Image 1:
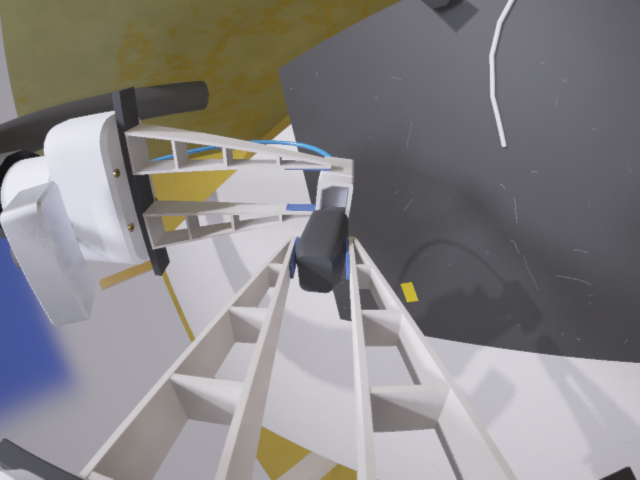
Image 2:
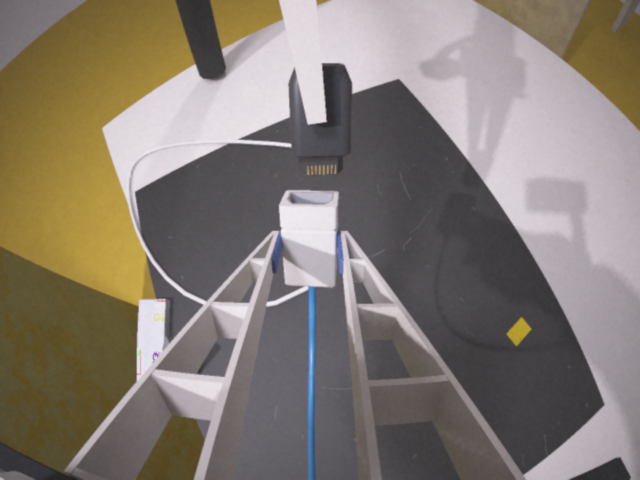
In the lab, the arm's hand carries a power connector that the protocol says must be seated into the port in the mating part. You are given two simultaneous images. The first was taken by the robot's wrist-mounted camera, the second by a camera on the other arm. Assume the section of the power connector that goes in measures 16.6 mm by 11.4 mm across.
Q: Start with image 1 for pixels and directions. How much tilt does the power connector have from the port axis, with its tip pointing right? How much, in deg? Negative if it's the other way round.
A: 6
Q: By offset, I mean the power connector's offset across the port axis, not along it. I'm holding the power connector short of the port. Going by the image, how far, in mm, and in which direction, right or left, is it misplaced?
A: 1 mm, right
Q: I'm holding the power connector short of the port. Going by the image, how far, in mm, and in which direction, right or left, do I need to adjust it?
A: 1 mm, left
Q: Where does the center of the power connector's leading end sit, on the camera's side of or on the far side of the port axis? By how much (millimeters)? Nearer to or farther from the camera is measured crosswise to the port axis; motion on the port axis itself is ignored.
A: Far side, 4 mm
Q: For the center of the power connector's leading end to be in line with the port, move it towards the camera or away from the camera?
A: Towards
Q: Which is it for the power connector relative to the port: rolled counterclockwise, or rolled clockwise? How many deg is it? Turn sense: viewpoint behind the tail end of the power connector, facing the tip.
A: Counterclockwise, 8°
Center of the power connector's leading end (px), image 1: x=332, y=222
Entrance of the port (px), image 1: x=333, y=202
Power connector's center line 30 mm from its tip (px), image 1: x=320, y=259
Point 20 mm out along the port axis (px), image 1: x=330, y=223
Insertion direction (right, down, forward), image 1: [0.09, -0.54, 0.83]
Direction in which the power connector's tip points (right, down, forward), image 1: [0.19, -0.53, 0.83]
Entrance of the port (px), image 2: x=309, y=198
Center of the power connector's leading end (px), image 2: x=320, y=169
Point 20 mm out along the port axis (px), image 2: x=308, y=148
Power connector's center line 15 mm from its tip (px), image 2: x=320, y=131
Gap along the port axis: 12 mm
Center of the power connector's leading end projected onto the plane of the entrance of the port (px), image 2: x=321, y=197
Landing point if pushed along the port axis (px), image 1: x=334, y=210
